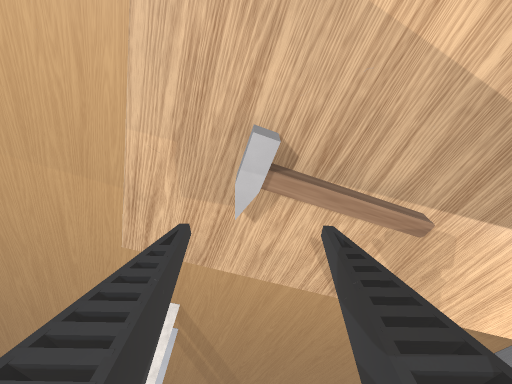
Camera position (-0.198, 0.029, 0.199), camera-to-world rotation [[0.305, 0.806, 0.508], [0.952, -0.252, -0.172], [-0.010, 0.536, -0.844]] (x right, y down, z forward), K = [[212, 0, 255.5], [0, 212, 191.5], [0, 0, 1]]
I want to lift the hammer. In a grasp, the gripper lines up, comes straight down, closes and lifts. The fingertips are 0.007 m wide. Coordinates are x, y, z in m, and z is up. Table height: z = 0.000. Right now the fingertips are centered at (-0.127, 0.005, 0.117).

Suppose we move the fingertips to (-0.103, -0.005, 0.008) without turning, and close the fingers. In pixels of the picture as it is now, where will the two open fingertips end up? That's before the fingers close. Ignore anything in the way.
(221, 174) and (288, 175)

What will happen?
A finger hits the hammer on the way in.

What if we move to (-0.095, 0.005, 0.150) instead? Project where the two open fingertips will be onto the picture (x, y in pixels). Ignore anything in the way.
(202, 326) and (350, 328)

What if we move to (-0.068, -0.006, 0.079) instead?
(224, 250) and (307, 252)

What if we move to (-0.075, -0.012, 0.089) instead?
(211, 257) and (300, 258)

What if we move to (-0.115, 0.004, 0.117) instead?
(198, 244) and (323, 246)

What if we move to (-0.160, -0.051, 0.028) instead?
(141, 142) and (222, 143)

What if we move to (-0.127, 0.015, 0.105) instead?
(212, 210) and (335, 211)

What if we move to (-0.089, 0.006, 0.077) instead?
(229, 227) and (317, 229)
